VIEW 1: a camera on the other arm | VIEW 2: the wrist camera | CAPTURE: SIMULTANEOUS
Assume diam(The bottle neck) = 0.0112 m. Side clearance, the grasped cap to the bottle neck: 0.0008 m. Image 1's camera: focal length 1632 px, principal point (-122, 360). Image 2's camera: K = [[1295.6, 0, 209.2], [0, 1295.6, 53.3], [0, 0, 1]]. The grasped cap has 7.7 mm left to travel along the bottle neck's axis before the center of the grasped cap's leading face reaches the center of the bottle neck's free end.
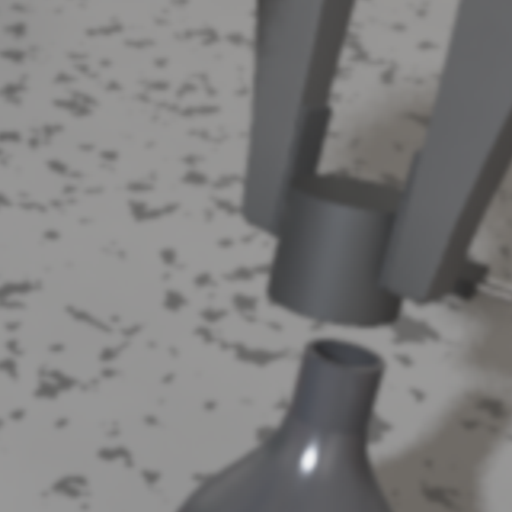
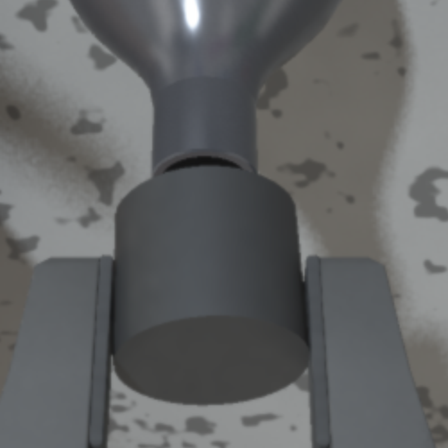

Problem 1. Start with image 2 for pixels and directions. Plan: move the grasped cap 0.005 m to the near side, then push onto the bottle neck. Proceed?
No. That move goes the wrong way. Tilt the grasped cap's tail end 2° left, pivoting on its leading end. Shift the grasped cap 0.005 m to the far side. Then push it straight on.
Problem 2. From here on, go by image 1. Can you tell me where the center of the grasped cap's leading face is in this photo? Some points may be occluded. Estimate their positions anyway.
(331, 304)
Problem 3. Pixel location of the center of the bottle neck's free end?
(345, 353)
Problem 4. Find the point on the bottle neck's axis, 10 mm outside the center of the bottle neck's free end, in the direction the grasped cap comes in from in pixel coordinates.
(364, 285)
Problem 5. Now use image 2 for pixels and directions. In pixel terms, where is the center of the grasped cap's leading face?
(205, 216)
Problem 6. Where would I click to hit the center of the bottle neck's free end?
(204, 181)
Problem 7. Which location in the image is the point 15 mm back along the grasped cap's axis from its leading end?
(211, 358)
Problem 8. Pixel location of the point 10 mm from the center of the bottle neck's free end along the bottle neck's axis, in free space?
(204, 265)
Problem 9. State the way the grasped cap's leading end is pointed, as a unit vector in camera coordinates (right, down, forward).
[-0.04, -0.77, 0.64]
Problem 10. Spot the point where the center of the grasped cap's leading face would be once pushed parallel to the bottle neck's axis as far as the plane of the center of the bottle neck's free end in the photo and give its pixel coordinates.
(205, 150)
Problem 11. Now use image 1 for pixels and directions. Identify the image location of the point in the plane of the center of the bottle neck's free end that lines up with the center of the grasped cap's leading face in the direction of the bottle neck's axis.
(318, 357)
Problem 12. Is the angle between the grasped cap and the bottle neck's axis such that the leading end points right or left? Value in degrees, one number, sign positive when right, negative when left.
+2
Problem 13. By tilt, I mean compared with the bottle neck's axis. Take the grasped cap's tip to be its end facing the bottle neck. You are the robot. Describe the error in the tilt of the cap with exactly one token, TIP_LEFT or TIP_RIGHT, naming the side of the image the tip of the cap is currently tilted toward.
TIP_RIGHT
